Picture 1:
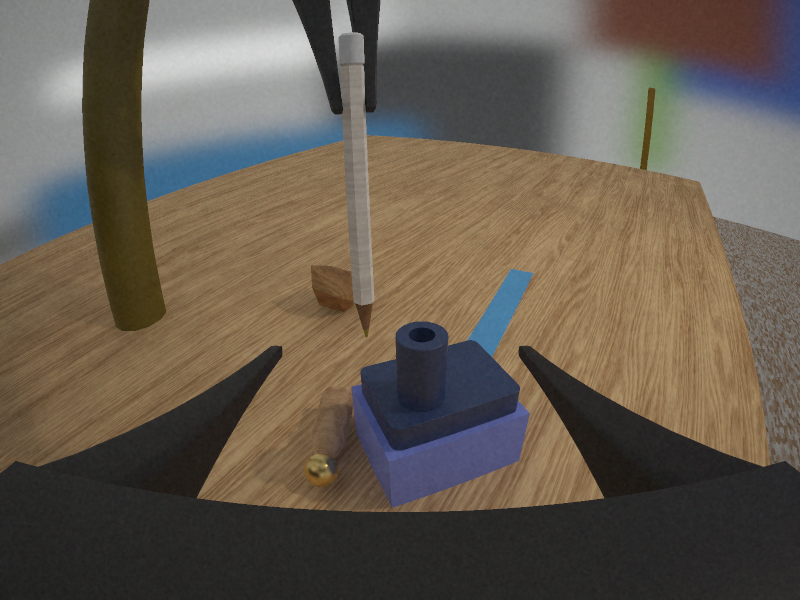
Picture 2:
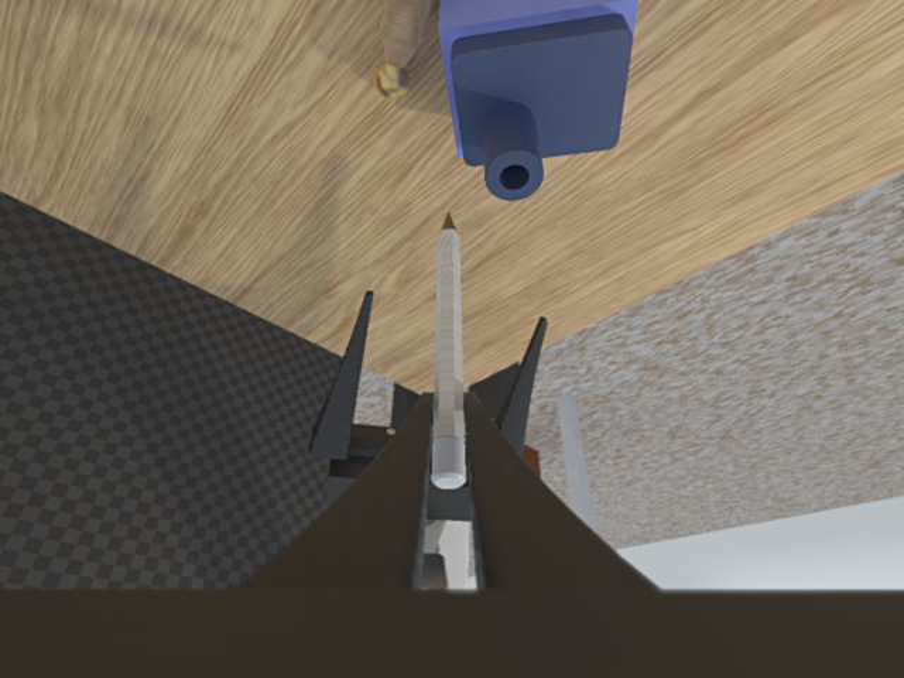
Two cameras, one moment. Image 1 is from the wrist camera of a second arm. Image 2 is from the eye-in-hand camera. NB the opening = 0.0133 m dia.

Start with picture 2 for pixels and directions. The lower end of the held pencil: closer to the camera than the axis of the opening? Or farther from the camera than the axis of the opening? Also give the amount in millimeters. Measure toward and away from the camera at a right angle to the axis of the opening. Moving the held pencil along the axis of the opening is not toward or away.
farther, 8 mm

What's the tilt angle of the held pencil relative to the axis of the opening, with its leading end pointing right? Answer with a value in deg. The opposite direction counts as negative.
-1

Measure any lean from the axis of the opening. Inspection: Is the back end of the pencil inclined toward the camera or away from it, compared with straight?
The back end is inclined 4° toward the camera.

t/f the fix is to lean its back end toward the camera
false

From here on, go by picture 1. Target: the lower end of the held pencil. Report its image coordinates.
(366, 337)

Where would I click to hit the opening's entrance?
(421, 334)

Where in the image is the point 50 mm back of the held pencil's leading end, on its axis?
(359, 229)

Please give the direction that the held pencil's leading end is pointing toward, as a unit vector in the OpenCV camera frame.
[0.03, 0.91, 0.42]

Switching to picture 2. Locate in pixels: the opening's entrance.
(514, 177)

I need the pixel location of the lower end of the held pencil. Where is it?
(448, 212)

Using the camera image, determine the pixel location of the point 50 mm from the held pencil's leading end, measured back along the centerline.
(448, 289)

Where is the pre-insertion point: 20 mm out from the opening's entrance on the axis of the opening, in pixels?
(517, 206)

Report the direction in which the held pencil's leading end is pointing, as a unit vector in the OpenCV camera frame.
[0.00, -0.76, 0.65]

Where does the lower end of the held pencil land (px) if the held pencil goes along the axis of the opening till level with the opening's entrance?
(448, 197)

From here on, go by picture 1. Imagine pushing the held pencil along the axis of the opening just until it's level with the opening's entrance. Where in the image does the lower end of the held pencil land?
(367, 356)

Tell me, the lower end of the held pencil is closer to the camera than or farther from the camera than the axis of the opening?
closer

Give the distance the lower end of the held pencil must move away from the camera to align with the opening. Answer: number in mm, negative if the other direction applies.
17
